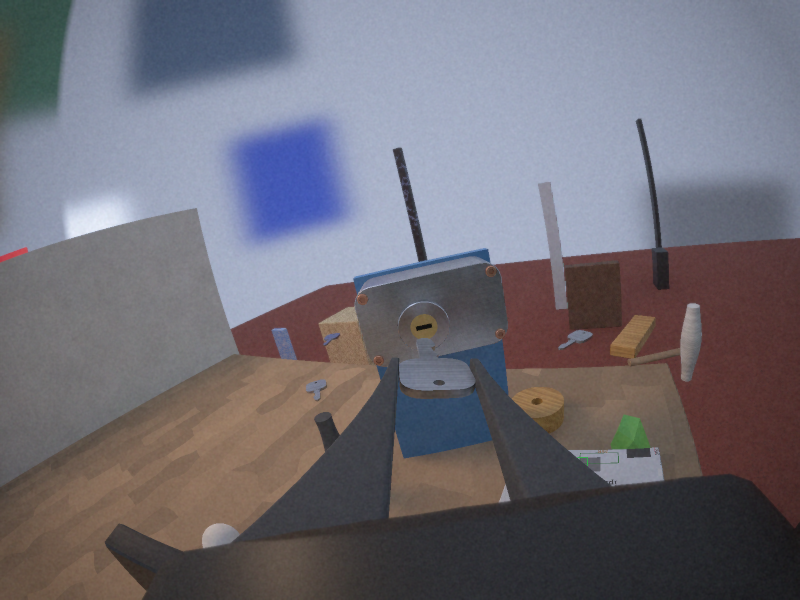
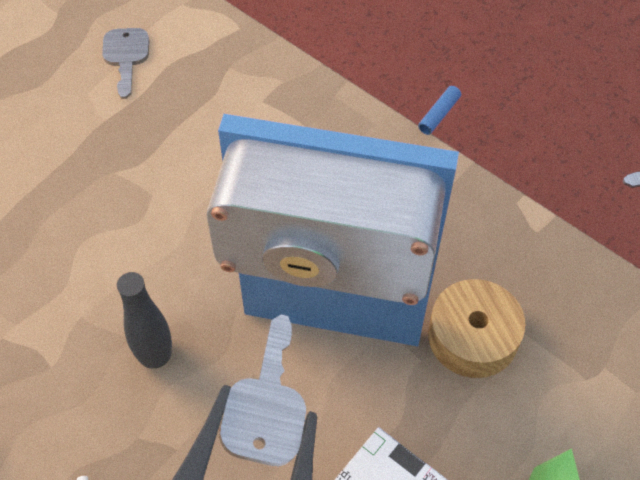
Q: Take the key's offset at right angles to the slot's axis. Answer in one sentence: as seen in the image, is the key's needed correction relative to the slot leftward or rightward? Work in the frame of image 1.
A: Its needed correction is rightward.

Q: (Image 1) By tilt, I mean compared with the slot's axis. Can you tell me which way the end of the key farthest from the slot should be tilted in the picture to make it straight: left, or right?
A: Left

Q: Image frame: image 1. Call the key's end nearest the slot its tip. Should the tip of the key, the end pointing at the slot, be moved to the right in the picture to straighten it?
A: Yes

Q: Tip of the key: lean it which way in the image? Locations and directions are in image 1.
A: Right

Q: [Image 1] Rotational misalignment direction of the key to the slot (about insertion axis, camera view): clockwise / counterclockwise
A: clockwise

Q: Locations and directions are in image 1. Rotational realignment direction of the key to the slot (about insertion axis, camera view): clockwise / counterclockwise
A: counterclockwise
